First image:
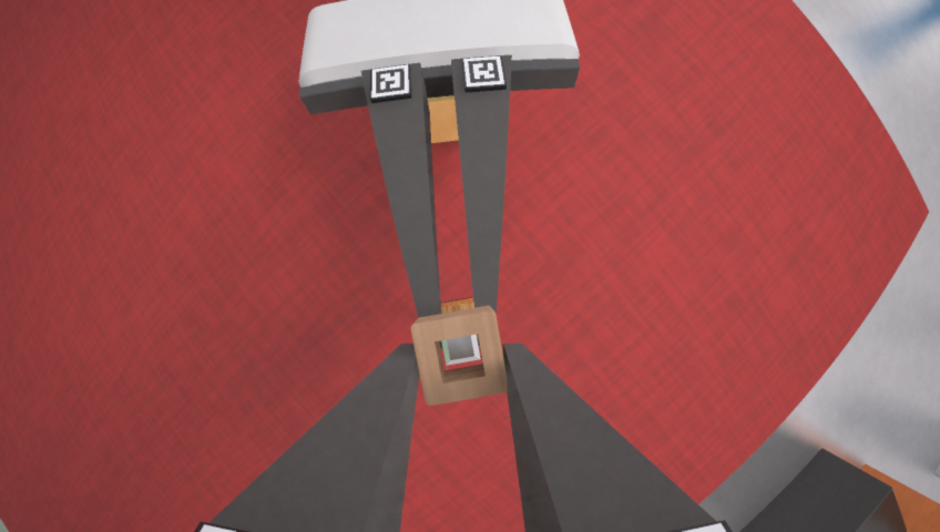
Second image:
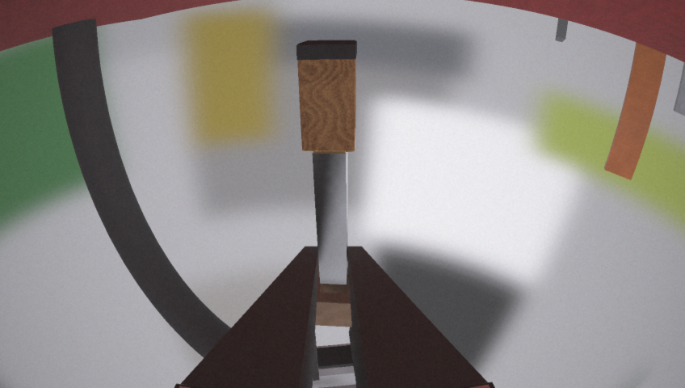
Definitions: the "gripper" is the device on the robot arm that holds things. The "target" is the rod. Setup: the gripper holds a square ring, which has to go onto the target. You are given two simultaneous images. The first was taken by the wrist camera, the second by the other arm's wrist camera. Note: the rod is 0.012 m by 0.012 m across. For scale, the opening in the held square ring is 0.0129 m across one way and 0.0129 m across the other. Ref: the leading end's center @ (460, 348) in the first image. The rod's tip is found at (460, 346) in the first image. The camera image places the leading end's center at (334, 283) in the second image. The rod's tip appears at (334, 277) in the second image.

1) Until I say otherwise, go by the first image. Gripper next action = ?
It's lined up and straight, so push it straight on.

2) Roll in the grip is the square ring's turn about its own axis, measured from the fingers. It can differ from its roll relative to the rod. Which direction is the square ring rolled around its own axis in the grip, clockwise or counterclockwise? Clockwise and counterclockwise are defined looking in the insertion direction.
Counterclockwise
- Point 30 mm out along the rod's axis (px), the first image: (459, 365)
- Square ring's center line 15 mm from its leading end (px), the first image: (460, 357)
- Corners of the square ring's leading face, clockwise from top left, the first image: (416, 318), (490, 304), (503, 377), (430, 390)
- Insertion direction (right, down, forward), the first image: [-0.02, 0.01, 1.00]
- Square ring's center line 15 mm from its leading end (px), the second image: (335, 303)
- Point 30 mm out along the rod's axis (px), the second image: (335, 317)
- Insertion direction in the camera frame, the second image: [-0.01, -0.87, -0.49]
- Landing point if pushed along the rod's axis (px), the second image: (334, 277)
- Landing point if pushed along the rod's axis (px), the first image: (460, 346)
